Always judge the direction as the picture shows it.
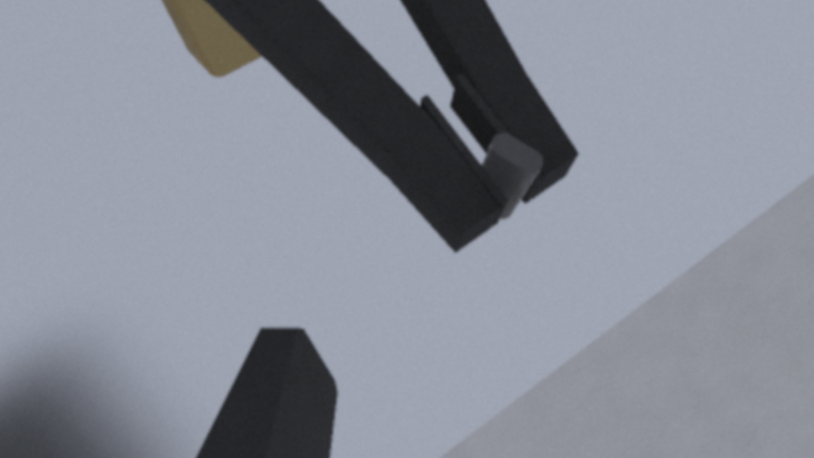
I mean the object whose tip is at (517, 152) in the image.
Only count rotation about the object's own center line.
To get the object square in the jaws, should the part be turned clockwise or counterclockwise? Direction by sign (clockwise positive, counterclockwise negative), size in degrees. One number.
23
